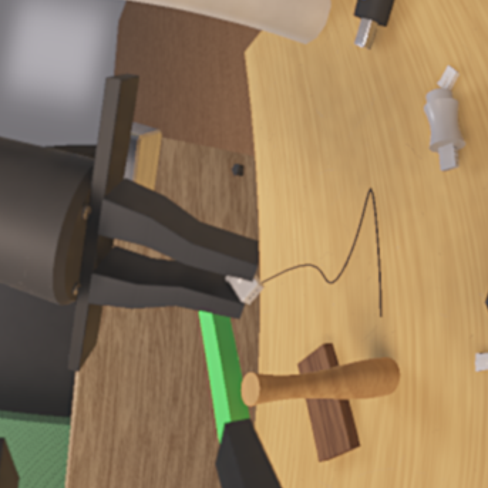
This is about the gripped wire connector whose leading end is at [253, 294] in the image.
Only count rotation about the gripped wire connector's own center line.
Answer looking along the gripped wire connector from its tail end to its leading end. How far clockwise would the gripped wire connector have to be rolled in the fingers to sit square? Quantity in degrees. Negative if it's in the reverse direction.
26
